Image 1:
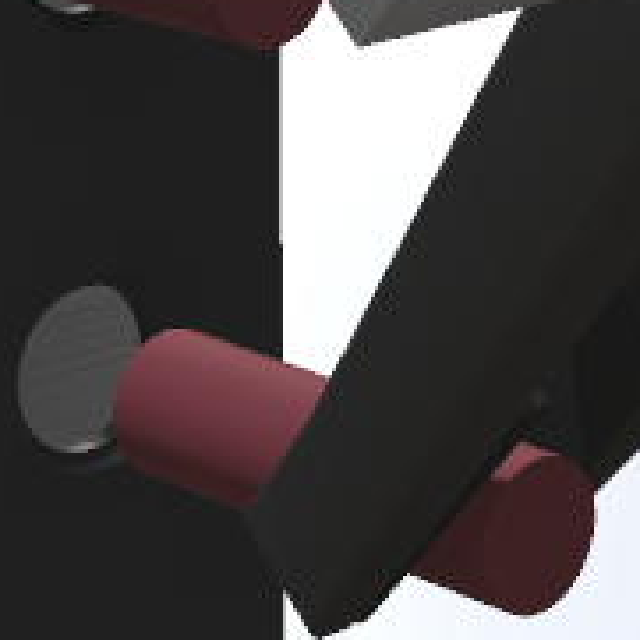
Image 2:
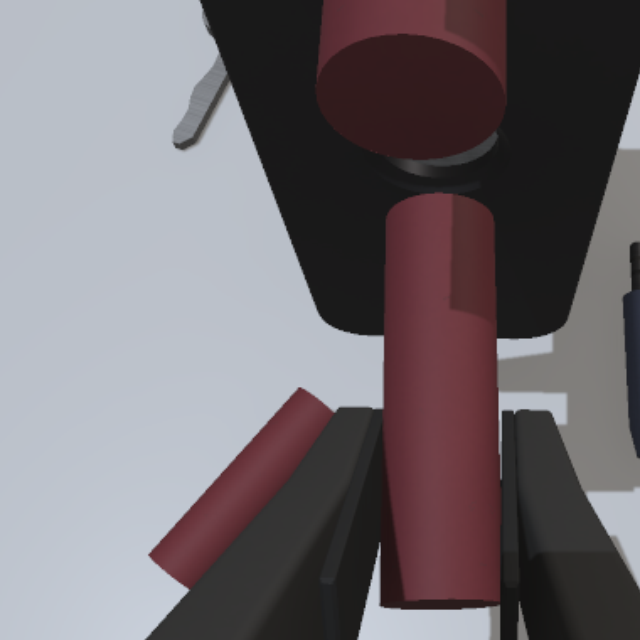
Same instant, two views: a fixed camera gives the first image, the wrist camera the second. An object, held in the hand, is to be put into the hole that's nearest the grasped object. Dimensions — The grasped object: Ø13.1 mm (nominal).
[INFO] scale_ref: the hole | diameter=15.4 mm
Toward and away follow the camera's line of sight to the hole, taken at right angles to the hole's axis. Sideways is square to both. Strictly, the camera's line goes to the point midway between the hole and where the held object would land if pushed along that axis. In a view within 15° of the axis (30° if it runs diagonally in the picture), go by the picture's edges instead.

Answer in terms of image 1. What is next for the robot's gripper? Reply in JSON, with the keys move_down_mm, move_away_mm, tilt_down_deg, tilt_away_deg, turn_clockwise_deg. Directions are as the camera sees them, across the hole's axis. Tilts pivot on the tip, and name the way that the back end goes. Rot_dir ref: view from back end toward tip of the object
{"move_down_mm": -0.1, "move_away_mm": -0.8, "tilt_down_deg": 0, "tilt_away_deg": -2, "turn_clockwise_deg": 0}
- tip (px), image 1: (168, 401)
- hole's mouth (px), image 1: (97, 372)
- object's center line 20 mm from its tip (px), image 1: (322, 456)
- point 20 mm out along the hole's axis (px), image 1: (238, 425)
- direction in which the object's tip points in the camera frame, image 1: [-0.69, -0.10, 0.72]
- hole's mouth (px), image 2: (436, 153)
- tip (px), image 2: (440, 222)
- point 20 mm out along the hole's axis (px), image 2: (432, 298)
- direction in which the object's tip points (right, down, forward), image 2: [-0.02, -0.96, 0.29]
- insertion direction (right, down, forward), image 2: [0.01, -0.95, 0.30]
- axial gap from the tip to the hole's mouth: 9.6 mm
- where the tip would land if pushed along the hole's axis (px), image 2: (442, 155)
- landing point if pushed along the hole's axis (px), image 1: (102, 376)
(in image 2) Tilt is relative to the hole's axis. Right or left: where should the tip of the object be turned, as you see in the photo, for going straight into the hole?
right
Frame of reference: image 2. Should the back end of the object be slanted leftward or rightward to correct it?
It should be slanted leftward.
